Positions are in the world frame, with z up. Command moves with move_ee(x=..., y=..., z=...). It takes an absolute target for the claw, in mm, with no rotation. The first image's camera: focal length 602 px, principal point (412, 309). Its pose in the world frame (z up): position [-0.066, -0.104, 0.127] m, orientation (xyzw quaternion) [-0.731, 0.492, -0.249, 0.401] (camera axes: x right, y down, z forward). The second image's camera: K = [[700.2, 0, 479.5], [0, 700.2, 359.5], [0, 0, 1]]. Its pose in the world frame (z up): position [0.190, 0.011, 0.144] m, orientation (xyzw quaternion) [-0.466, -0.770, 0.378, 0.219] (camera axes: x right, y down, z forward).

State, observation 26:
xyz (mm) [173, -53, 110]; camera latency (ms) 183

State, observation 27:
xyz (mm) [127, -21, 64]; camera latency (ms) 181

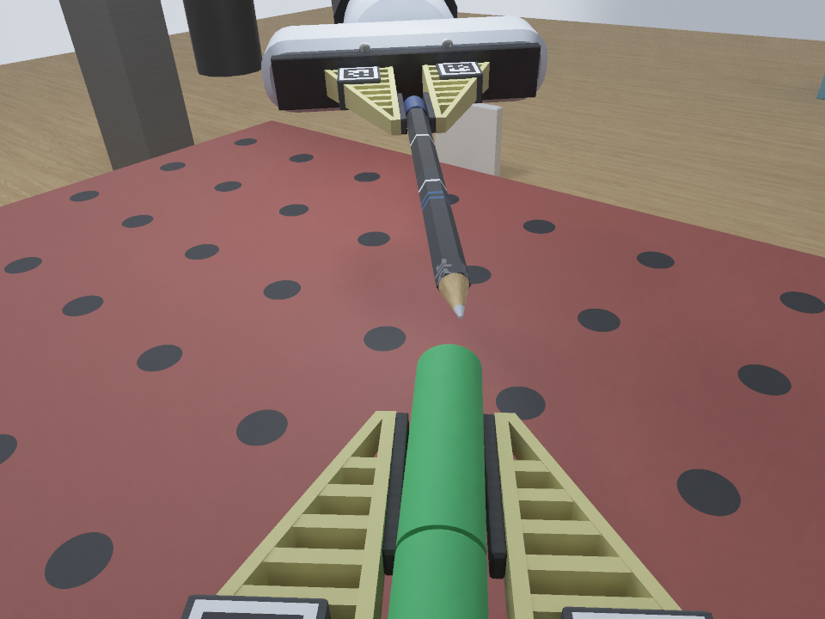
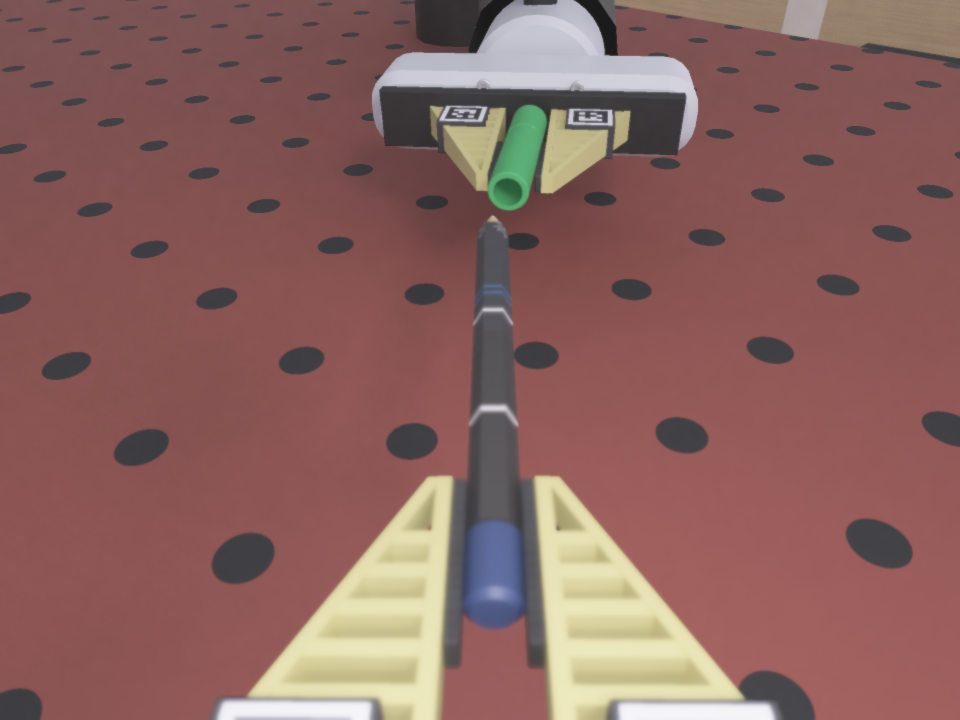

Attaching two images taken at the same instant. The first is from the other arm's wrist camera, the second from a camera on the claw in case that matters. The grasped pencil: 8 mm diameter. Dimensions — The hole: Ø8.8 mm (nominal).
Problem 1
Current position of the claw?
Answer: [127, -21, 64]
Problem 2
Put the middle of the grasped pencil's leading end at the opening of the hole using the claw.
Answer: move_ee(x=110, y=-25, z=64)
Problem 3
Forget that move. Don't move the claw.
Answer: move_ee(x=127, y=-21, z=64)
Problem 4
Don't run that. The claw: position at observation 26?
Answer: [173, -53, 110]
